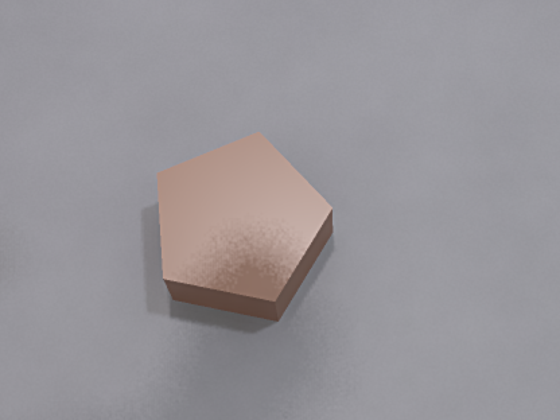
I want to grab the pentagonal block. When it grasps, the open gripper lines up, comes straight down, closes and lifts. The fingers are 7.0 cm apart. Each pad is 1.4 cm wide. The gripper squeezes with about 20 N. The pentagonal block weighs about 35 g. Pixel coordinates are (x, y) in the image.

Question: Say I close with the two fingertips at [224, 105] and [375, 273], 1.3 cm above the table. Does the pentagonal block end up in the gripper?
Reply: Yes.
